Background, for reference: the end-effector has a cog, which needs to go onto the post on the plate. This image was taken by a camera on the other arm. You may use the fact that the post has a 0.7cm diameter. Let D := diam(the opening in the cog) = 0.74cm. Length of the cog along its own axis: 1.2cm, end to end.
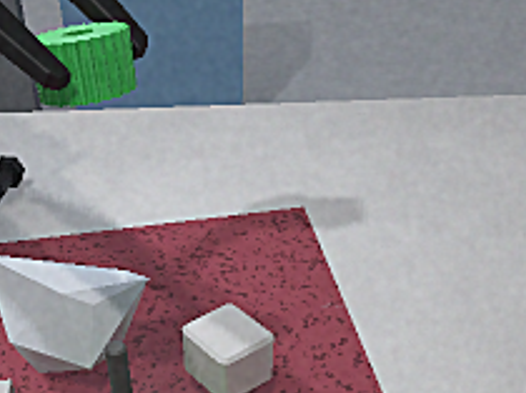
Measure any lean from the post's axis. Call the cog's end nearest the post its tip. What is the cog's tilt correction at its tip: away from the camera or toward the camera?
The tip needs 10.6° away from the camera.

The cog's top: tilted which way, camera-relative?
Away from the camera.

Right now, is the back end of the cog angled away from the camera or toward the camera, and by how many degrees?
Away from the camera, 10.6 degrees

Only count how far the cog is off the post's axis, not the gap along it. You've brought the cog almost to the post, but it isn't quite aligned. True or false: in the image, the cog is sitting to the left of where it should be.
False

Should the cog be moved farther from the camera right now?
Yes

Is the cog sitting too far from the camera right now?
No
